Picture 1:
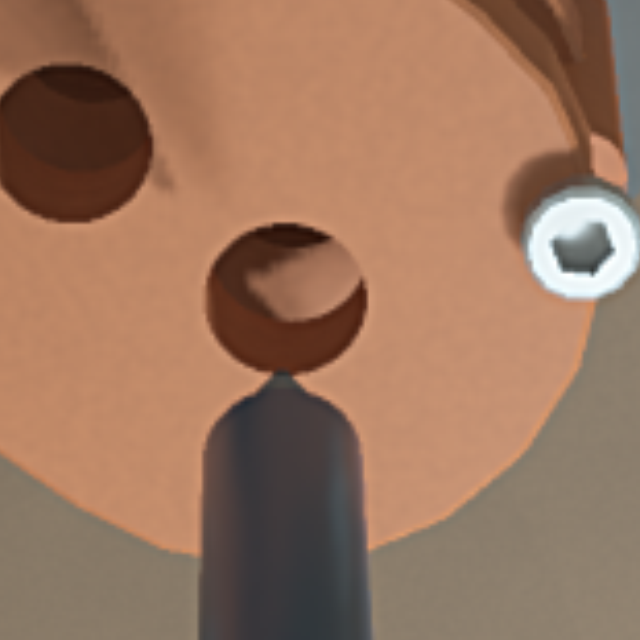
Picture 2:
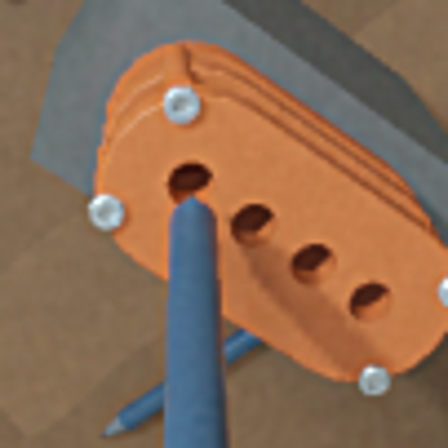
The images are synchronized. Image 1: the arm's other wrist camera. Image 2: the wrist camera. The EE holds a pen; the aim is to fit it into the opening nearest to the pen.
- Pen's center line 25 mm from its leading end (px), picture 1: (284, 612)
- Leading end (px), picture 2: (192, 196)
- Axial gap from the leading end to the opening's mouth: 7.2 mm
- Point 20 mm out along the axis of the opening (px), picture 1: (271, 484)
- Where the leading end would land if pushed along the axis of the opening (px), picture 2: (191, 181)
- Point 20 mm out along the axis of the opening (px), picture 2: (196, 231)
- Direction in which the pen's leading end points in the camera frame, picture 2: [0.03, -0.57, 0.82]
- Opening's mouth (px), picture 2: (191, 184)
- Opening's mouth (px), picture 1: (285, 300)
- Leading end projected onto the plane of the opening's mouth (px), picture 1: (285, 312)
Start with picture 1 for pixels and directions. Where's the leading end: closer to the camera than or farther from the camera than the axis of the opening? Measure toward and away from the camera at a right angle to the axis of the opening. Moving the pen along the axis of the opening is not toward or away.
Farther
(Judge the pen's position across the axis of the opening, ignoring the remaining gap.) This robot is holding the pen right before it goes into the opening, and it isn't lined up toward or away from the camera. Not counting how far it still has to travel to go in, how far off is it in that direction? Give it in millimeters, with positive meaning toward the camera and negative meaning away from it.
-0.7 mm
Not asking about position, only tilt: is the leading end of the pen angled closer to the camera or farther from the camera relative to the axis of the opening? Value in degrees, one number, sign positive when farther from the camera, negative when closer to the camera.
2
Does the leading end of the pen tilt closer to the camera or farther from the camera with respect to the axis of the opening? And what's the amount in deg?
Farther, 2°
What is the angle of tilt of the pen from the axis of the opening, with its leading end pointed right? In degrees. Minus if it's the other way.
-2
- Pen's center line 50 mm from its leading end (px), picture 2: (195, 354)
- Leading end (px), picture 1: (281, 375)
